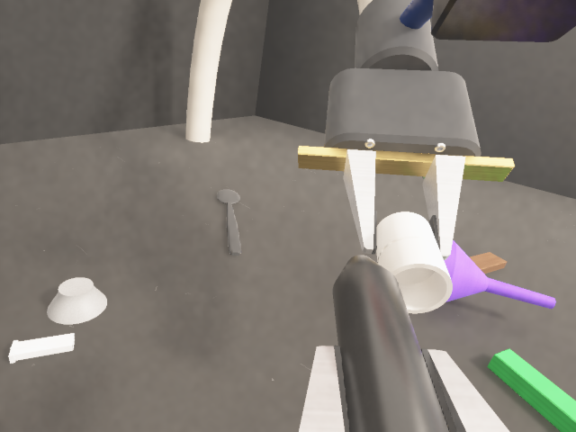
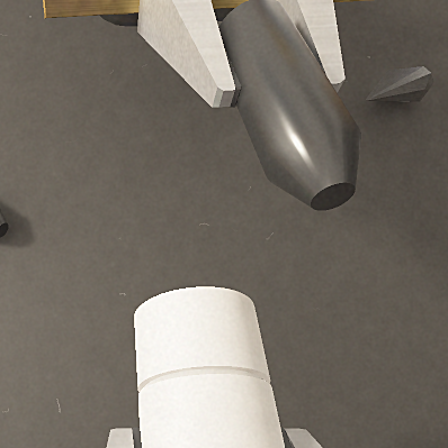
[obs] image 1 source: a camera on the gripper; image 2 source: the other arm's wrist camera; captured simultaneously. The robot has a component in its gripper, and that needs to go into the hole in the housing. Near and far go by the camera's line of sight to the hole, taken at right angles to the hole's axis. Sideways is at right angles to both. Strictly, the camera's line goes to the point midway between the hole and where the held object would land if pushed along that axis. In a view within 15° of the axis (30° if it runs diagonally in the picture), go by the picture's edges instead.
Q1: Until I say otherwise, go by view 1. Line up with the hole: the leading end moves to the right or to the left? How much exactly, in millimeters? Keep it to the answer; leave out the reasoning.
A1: 17.2 mm right

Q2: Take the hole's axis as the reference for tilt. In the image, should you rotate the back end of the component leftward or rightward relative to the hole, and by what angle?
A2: Leftward, 5°

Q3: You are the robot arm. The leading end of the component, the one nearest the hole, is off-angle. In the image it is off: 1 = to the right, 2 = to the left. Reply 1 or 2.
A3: 2

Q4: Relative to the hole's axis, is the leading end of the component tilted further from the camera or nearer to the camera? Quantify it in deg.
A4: 2° nearer

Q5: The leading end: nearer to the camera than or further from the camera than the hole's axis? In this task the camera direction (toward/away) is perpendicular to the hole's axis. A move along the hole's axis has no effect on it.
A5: nearer

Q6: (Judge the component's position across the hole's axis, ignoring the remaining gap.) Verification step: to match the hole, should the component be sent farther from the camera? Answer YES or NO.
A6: YES
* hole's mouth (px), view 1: (416, 289)
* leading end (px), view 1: (359, 264)
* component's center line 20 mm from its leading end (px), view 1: (370, 313)
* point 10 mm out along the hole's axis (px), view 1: (421, 309)
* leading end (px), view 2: (332, 197)
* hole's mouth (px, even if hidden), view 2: (193, 315)
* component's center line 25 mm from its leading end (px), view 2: (289, 112)
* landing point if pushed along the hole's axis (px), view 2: (357, 262)
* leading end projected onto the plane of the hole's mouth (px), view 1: (357, 237)

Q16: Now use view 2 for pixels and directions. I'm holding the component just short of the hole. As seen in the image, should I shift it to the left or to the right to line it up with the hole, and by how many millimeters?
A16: To the left, 31.1 mm

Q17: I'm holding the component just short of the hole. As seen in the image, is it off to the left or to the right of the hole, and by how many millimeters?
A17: To the right, 31.1 mm

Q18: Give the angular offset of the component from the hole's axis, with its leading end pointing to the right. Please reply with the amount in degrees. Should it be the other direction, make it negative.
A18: 5

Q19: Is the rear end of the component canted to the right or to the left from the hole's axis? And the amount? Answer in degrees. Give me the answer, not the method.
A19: 5° left
